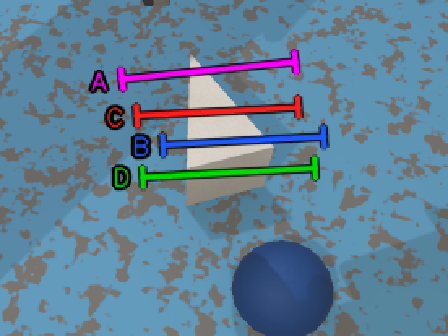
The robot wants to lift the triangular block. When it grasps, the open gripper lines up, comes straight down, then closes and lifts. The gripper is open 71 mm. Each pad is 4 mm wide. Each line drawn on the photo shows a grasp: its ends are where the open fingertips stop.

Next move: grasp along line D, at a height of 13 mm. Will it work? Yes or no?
Yes
